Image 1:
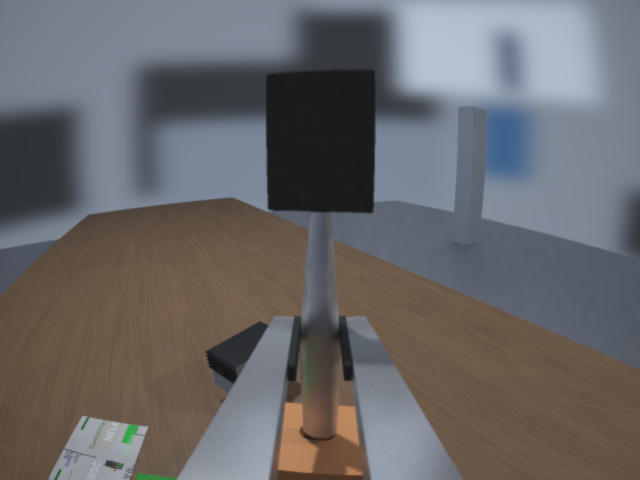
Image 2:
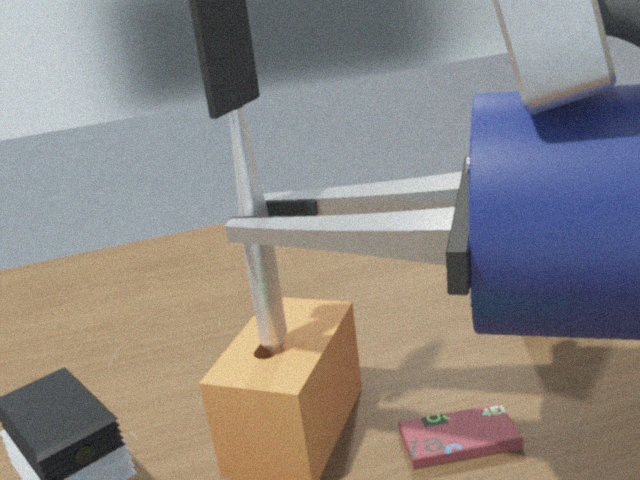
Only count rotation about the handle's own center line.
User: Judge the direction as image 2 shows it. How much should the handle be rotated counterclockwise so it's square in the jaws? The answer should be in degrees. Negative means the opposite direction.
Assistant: 8

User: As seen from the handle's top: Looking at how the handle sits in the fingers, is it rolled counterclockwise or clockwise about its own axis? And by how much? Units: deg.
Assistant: clockwise, 8°
